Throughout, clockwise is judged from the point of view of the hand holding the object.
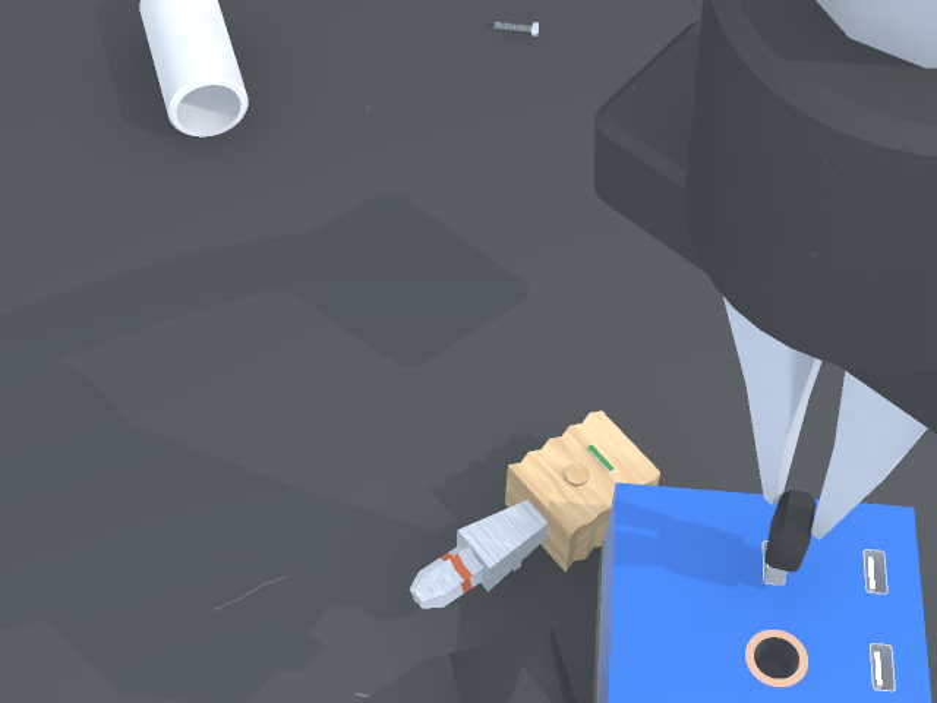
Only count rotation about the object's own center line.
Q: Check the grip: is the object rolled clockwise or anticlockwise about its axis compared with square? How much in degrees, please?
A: 28.1° anticlockwise
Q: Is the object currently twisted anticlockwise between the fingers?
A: yes
